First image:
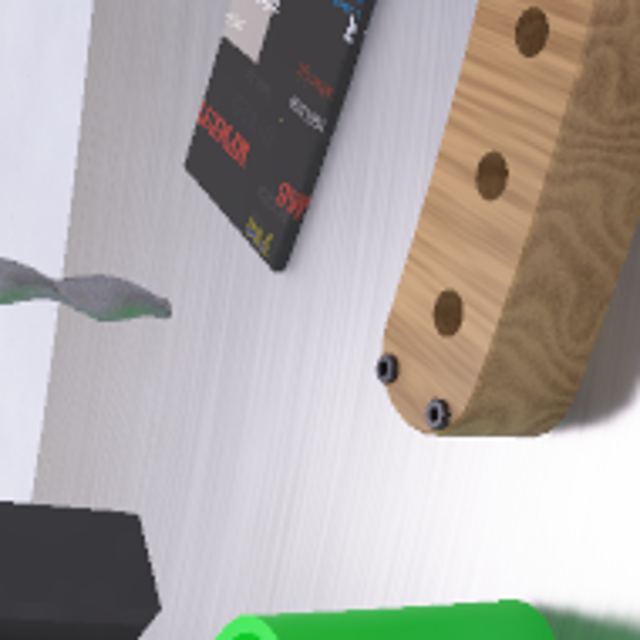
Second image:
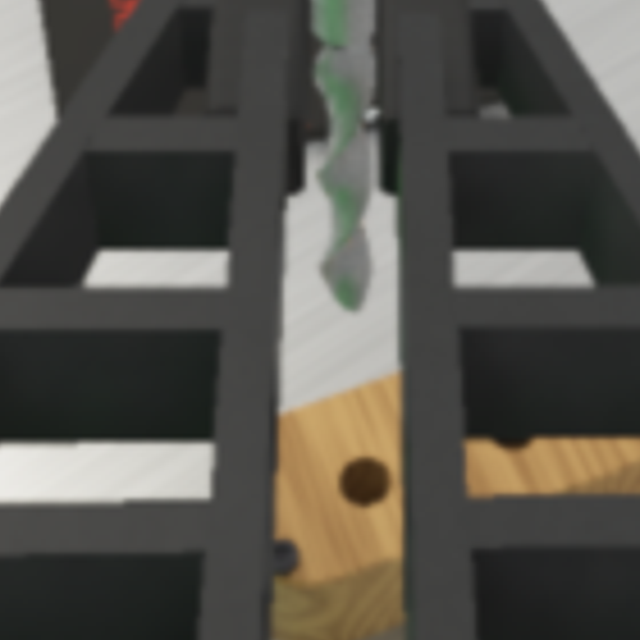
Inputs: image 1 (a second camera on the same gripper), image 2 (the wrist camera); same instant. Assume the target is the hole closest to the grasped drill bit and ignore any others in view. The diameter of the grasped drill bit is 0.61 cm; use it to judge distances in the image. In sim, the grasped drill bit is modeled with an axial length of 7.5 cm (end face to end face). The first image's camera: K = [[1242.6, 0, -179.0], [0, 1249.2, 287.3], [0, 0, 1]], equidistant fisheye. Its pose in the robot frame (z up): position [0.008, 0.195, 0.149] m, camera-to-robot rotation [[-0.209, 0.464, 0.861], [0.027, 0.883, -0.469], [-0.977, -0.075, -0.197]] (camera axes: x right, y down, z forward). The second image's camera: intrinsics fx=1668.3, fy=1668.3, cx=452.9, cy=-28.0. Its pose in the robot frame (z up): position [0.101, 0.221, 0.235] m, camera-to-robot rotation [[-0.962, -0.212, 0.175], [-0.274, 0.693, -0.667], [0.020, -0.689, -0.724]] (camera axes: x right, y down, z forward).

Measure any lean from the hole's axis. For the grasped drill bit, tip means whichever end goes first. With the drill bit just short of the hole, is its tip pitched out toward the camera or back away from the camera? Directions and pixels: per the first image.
Out toward the camera
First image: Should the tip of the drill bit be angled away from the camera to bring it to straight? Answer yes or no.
yes
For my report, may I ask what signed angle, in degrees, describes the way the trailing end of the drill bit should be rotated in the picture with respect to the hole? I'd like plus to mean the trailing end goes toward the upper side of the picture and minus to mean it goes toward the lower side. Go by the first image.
-4°
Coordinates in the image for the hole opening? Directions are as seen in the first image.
(448, 313)
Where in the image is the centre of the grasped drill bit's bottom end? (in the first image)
(163, 308)
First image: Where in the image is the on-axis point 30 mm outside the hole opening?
(288, 299)
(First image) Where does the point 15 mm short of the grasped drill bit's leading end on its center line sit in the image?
(59, 291)
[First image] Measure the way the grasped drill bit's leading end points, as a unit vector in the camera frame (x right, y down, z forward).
[0.98, 0.15, 0.15]
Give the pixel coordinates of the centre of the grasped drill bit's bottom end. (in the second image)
(344, 294)
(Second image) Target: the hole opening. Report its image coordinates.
(365, 481)
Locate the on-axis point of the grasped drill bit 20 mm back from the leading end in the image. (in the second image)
(344, 176)
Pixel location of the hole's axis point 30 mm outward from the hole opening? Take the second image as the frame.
(360, 367)
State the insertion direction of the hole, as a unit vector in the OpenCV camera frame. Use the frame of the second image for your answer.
[-0.02, 0.69, 0.72]
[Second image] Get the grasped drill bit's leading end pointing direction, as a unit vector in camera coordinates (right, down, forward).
[-0.04, 0.75, 0.66]
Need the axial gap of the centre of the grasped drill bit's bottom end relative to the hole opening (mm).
50.4
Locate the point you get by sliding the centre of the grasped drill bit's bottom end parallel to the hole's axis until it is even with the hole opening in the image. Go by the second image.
(354, 498)
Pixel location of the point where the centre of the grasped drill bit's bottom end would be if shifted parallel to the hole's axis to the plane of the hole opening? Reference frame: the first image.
(450, 331)
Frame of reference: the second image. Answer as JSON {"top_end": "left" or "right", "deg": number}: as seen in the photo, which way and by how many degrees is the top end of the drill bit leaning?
{"top_end": "right", "deg": 2}
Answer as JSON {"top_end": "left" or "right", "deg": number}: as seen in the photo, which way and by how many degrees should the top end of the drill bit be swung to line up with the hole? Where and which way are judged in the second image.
{"top_end": "left", "deg": 2}
